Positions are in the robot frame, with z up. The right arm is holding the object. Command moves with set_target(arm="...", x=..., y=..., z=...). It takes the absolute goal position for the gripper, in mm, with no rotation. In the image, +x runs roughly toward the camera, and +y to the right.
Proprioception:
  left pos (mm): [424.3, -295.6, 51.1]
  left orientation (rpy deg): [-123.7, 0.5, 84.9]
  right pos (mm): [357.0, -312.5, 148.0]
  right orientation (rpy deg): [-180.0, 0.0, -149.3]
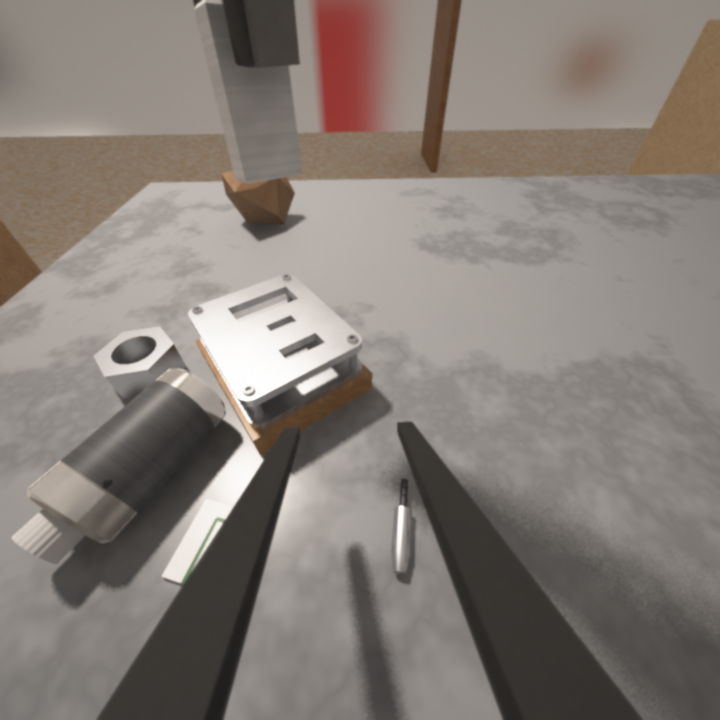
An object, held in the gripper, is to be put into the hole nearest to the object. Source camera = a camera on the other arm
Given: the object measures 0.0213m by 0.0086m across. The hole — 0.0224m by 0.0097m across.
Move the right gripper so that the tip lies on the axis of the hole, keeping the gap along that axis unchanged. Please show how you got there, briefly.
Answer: Now at [357.0, -312.5, 148.0]
Move by [1.1, 0.2, 0.0]
x: 357.0 + 1.1 = 358.1
y: -312.5 + 0.2 = -312.3
z: 148.0 + 0.0 = 148.0
=> set_target(arm="right", x=358.1, y=-312.3, z=148.0)
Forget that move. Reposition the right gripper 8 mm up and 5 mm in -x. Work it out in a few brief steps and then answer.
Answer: Now at [357.0, -312.5, 148.0]
Move by [-5.0, 0.0, 8.0]
x: 357.0 - 5.0 = 352.0
y: -312.5 + 0.0 = -312.5
z: 148.0 + 8.0 = 156.0
=> set_target(arm="right", x=352.0, y=-312.5, z=156.0)
